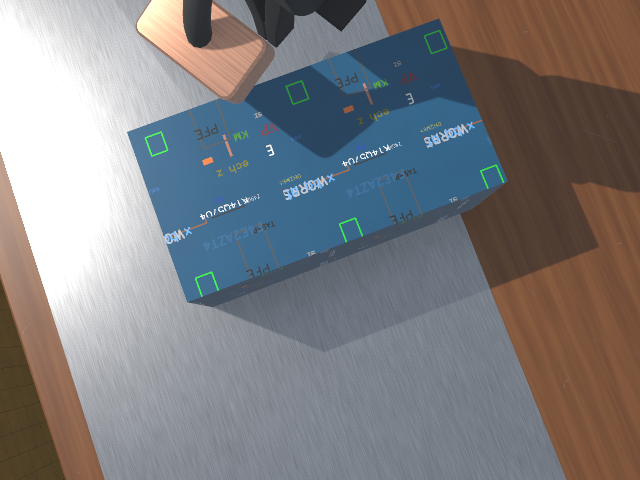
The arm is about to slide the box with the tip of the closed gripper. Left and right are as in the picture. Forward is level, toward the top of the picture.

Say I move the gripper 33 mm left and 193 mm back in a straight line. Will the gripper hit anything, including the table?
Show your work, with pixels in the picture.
Path of the gripper's tip: [275, 30] to [223, 306]
Height above the table: 46 mm to 46 mm
After 39 mm, a finger hits the box at [268, 80].
Answer: Yes
